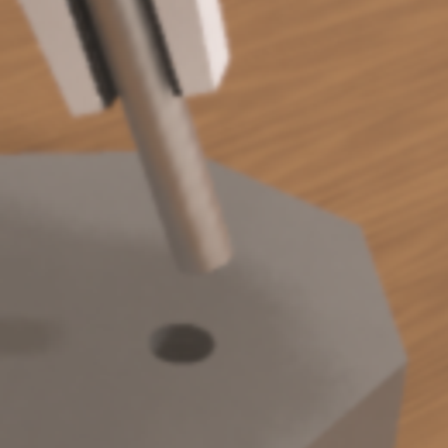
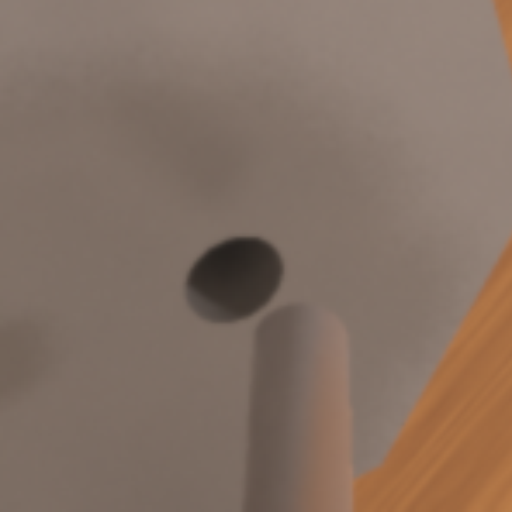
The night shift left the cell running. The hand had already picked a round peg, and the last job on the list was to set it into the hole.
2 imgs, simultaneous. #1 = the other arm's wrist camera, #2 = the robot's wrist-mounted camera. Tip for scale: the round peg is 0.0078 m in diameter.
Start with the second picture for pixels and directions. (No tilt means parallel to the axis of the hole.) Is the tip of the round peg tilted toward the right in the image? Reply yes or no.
yes
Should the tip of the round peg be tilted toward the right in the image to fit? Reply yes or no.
no
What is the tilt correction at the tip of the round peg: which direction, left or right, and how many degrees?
Left, 17°
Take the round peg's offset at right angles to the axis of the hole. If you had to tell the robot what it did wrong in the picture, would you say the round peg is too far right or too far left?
I'd say it's too far right.
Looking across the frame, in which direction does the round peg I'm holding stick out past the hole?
To the right.
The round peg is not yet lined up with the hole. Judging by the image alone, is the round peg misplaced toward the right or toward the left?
Toward the right
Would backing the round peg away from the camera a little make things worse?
No
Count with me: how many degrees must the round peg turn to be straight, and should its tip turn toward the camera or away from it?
8 degrees, toward the camera.
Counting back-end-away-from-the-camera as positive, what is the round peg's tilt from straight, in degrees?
-8 degrees
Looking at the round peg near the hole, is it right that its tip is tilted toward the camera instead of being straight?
No
